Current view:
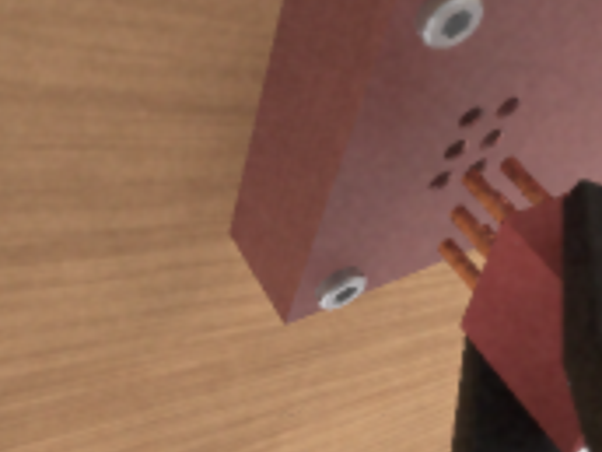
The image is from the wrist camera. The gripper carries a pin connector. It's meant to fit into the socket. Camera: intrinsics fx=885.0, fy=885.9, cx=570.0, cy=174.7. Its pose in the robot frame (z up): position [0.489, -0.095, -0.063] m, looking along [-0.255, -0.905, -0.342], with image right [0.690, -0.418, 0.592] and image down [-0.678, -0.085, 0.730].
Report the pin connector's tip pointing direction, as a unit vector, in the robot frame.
[-0.11, -0.06, -0.99]
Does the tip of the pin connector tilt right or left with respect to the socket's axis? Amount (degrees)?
Left, 5°
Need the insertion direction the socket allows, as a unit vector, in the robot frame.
[0.00, 0.00, -1.00]
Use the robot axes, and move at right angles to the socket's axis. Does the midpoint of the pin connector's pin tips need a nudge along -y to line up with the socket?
Yes
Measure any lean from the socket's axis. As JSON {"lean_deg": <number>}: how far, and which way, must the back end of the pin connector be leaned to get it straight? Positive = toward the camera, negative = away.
{"lean_deg": -5}
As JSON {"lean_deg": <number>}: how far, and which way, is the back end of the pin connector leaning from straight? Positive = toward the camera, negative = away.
{"lean_deg": 5}
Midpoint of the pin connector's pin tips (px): [475, 204]
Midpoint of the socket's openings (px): [474, 144]
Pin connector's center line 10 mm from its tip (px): [534, 270]
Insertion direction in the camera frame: [-0.59, -0.73, 0.34]
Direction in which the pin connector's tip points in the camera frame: [-0.64, -0.65, 0.42]
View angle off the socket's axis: 65°
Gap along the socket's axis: 6.2 mm
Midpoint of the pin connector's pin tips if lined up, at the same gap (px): [507, 186]
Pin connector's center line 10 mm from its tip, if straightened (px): [530, 278]
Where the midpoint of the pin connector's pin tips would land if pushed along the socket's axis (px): [443, 161]
